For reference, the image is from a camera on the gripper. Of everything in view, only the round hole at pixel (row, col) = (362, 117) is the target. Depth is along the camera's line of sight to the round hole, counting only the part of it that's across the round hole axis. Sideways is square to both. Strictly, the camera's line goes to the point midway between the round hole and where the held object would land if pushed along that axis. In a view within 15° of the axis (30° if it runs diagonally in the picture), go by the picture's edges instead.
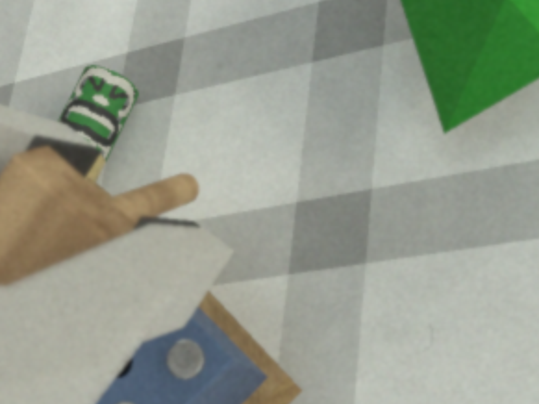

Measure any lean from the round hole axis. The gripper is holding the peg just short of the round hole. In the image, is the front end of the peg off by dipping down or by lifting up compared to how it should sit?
up

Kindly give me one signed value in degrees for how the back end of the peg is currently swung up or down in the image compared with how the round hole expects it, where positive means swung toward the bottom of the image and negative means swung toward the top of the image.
+21°

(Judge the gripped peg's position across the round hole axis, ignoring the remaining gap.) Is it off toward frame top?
Yes

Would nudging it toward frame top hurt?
Yes

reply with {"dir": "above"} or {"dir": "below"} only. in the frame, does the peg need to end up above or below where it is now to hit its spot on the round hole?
{"dir": "below"}
